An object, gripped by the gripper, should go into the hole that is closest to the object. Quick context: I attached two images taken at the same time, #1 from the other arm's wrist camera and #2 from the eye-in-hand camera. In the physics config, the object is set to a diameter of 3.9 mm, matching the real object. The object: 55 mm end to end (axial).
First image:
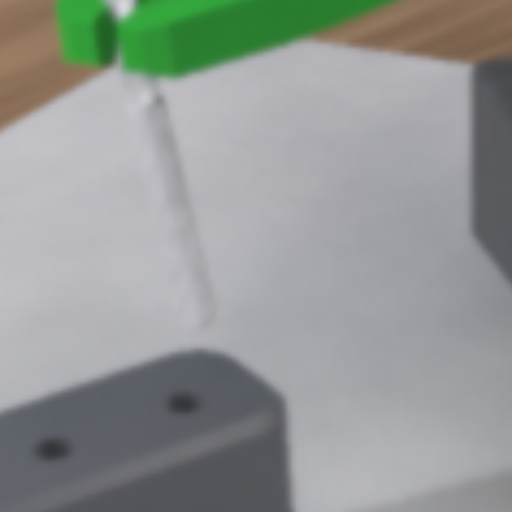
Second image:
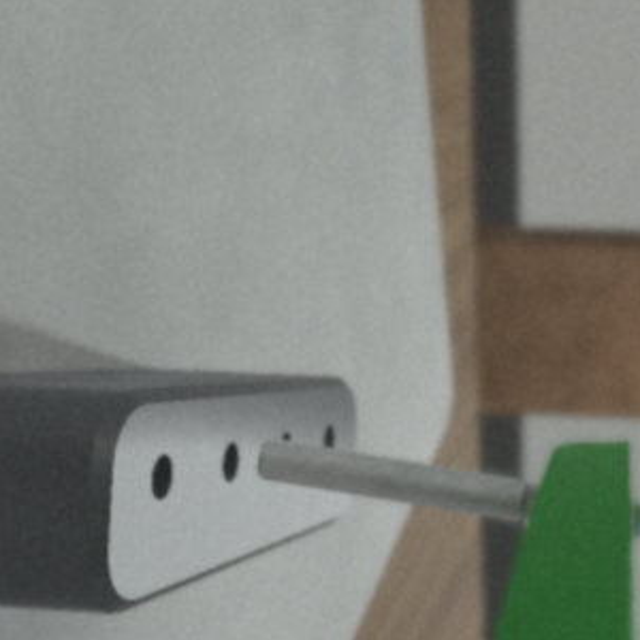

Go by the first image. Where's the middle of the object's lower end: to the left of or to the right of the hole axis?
right
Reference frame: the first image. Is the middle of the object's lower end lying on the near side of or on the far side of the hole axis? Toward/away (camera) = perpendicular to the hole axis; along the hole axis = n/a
near side
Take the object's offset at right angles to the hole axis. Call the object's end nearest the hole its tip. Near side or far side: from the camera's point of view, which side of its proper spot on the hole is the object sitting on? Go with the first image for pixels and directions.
Near side
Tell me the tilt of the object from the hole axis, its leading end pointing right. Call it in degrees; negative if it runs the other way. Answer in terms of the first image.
8
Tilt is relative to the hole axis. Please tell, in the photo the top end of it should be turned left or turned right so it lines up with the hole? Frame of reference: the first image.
right
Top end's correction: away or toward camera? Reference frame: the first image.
toward
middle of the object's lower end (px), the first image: [200, 321]
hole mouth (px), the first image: [184, 402]
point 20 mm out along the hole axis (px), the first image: [168, 235]
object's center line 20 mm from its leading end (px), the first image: [156, 144]
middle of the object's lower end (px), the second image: [263, 457]
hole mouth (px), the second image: [162, 477]
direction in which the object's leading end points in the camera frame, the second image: [-0.99, -0.16, 0.00]
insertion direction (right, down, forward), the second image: [-0.99, -0.04, 0.10]
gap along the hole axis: 10.5 mm
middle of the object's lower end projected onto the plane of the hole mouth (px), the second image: [155, 452]
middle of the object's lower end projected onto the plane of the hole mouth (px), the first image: [208, 407]
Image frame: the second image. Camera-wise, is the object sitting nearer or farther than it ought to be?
nearer
